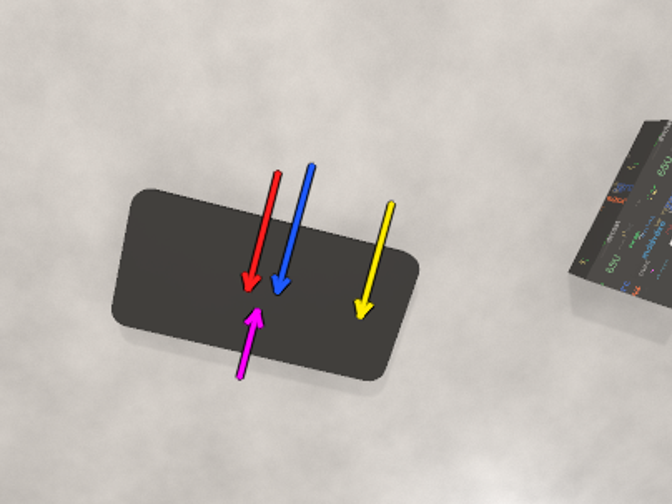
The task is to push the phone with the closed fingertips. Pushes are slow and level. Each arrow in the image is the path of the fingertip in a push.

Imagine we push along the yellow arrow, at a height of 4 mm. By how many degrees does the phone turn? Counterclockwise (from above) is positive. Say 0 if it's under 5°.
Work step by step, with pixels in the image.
The push goes from [391, 203] to [360, 315].
In the image, it goes mostly down.
The center of mass is at [263, 288].
The push's line passes right of the center of mass.
Pushing down, right of the center of mass, turns it clockwise.
Answer: -26
